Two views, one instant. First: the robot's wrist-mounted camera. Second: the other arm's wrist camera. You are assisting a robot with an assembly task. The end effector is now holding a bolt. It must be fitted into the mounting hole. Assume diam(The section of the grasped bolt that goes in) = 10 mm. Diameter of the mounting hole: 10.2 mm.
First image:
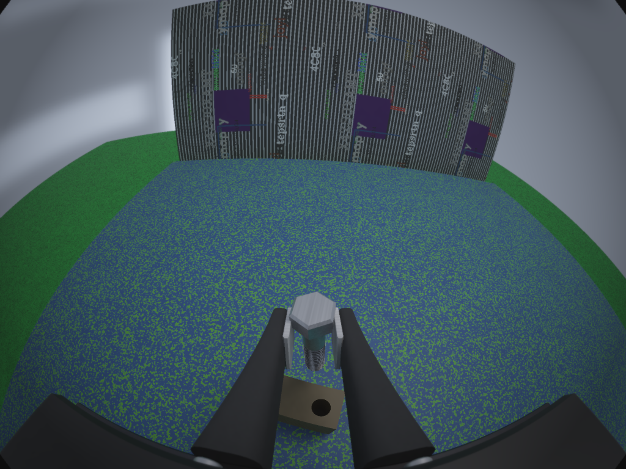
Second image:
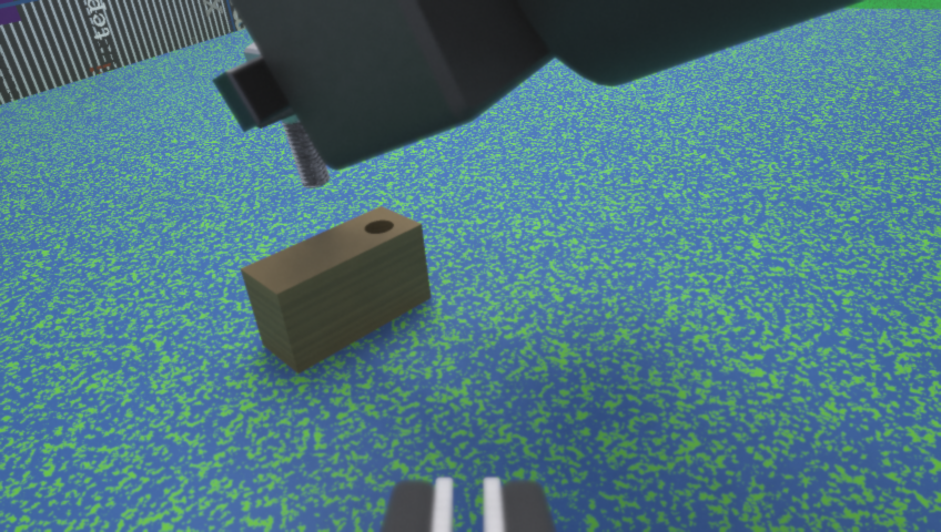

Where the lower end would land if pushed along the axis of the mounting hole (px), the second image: [324, 221]
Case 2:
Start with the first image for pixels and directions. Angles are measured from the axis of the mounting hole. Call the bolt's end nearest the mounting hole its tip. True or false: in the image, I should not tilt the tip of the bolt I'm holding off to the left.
False
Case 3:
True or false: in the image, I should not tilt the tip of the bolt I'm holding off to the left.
False
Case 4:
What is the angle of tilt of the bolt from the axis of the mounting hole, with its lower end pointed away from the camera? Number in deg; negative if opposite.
-0.2
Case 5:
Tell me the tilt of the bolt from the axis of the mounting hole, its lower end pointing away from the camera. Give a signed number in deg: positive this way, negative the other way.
-0.2
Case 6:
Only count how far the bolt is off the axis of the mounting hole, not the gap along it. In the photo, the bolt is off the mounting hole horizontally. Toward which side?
The left side
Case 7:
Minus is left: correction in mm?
10 mm
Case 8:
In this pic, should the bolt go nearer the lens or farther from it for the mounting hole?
Nearer
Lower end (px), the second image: [316, 182]
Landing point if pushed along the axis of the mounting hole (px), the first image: [312, 372]
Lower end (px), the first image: [314, 363]
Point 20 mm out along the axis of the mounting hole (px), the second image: [370, 173]
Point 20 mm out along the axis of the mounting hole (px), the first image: [325, 399]
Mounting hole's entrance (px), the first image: [321, 407]
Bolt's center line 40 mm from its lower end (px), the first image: [313, 320]
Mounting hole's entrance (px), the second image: [379, 226]
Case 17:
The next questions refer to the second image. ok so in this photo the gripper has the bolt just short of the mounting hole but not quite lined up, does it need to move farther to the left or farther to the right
farther to the right
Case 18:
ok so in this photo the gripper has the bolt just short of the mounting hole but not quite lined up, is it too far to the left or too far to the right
too far to the left
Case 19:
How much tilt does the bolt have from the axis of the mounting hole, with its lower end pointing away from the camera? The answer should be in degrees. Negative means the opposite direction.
+2.5
